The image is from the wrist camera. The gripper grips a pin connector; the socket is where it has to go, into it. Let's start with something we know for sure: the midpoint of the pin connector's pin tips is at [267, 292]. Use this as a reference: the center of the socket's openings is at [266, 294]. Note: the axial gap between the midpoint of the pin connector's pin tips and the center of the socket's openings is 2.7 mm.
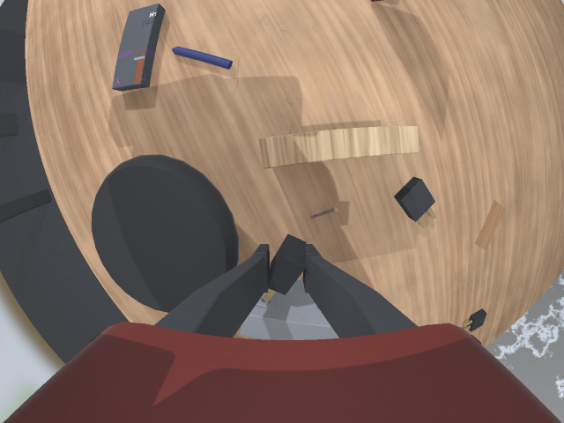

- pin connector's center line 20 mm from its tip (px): [280, 273]
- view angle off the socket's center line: 52°
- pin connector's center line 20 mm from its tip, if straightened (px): [274, 268]
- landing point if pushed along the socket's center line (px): [267, 295]
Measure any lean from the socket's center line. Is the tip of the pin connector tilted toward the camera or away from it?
away
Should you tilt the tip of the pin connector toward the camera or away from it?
toward
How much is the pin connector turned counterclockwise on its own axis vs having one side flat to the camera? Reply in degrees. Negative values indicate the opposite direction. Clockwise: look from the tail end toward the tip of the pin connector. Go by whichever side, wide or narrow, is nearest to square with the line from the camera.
16
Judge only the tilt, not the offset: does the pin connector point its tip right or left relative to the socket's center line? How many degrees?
left, 14°
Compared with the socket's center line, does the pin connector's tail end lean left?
no
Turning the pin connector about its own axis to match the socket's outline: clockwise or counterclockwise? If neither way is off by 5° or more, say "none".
none
